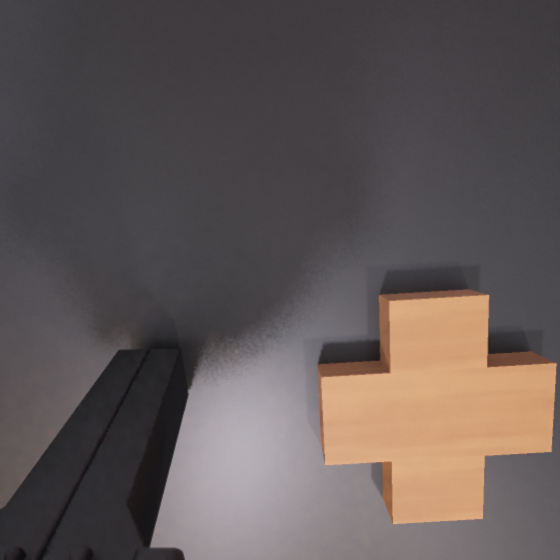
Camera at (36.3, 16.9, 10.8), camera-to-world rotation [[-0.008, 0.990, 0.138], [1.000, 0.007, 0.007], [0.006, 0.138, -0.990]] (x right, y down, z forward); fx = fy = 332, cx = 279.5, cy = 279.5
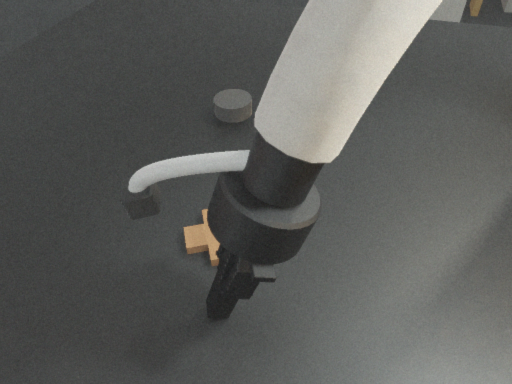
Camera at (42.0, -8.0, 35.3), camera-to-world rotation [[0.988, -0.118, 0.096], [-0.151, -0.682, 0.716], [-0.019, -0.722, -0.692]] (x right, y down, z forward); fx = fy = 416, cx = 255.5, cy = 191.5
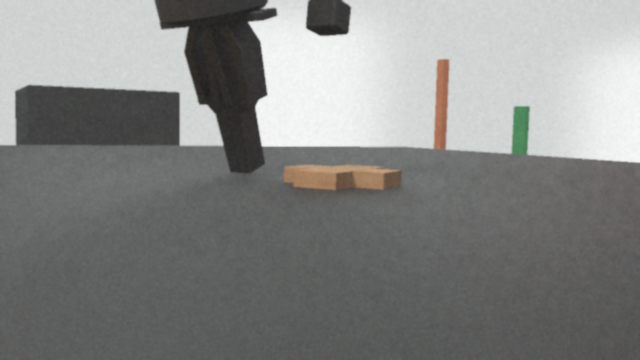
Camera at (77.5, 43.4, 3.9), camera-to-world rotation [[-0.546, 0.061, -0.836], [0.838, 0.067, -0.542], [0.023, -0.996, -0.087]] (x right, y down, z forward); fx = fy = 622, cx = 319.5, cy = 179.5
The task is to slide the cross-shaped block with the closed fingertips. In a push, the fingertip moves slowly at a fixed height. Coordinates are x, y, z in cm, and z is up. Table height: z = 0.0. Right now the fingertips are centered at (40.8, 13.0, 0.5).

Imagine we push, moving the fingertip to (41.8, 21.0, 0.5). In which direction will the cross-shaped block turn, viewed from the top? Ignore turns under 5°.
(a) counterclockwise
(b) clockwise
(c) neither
c

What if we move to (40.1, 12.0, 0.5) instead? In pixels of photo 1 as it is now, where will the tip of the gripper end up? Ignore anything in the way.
(124, 353)

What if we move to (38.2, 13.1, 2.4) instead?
(130, 307)
